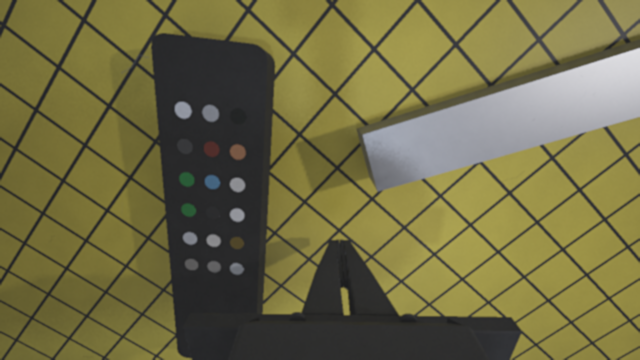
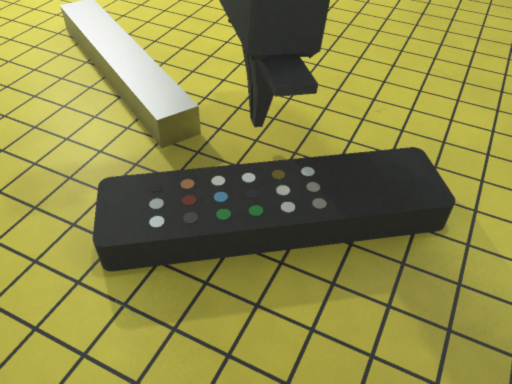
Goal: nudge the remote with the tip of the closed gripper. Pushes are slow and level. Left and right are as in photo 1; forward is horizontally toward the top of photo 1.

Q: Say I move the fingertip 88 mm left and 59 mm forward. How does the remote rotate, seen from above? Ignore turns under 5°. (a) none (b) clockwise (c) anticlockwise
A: c

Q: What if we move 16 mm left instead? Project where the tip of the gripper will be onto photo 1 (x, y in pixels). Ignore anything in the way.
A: (308, 242)
